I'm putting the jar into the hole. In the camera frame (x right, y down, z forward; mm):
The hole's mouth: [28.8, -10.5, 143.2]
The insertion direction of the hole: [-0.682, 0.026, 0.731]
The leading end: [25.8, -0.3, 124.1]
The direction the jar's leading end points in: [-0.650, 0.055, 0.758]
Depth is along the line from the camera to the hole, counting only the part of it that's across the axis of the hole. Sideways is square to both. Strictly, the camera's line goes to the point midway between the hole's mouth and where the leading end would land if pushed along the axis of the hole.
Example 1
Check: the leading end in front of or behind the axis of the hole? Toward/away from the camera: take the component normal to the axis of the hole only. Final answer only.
in front

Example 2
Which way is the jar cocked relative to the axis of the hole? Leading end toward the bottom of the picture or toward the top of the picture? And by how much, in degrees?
2° down

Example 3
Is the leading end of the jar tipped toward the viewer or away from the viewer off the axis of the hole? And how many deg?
2° away

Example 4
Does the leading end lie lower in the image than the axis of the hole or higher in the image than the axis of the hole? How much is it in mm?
9.4 mm lower
